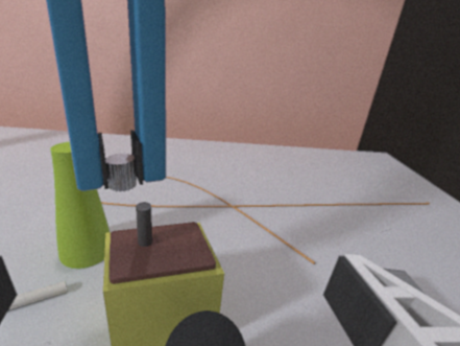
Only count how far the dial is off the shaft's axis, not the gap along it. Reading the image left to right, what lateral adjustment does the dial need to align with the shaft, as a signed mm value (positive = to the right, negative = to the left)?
+10.4 mm
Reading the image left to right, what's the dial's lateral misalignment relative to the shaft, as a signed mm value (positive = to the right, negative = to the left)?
-10.4 mm
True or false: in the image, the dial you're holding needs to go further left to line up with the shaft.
False
